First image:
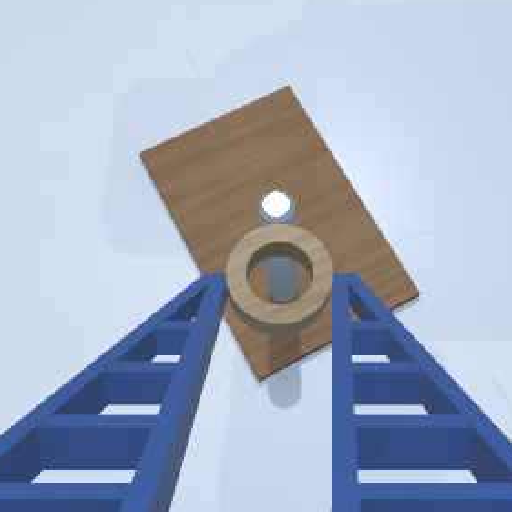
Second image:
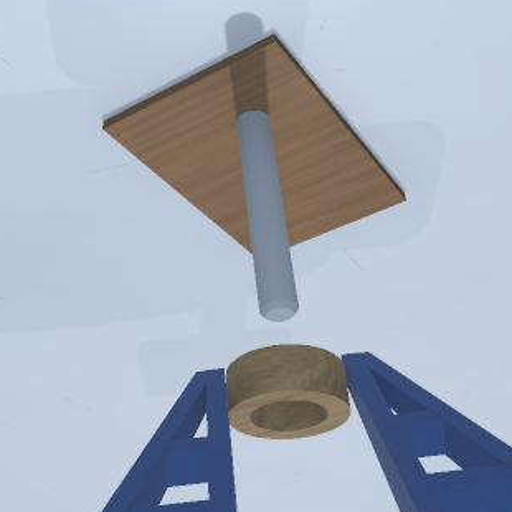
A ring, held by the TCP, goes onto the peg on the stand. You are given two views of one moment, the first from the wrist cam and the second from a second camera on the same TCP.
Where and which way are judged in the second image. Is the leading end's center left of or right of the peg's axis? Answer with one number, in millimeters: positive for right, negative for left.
-0.5

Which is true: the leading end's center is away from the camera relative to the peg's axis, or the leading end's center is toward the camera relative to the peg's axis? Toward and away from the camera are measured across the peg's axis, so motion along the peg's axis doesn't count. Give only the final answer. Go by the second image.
Toward

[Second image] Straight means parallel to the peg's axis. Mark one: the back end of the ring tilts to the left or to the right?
left

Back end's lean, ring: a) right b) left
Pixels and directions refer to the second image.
b
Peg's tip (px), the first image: (276, 204)
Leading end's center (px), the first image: (279, 286)
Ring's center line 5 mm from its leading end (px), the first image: (279, 277)
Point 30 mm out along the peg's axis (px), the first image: (271, 143)
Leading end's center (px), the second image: (284, 370)
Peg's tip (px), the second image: (279, 315)
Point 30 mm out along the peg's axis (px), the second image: (299, 453)
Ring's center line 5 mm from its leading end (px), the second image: (287, 399)
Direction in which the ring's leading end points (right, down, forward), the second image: [-0.02, -0.71, 0.70]
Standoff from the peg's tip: 26.6 mm
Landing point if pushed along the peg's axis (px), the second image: (267, 240)
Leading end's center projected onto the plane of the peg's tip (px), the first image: (283, 326)
